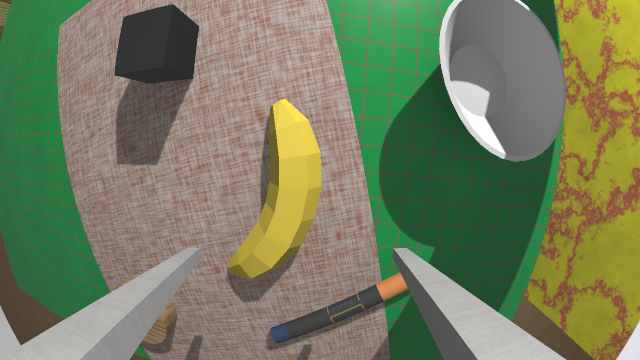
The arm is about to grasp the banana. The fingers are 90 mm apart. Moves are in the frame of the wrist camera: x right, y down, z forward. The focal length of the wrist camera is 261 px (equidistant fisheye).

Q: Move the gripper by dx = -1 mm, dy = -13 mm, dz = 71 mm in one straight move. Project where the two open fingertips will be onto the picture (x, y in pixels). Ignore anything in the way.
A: (240, 209) and (364, 209)

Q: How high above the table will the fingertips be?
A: 5 mm

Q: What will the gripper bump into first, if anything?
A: Nothing
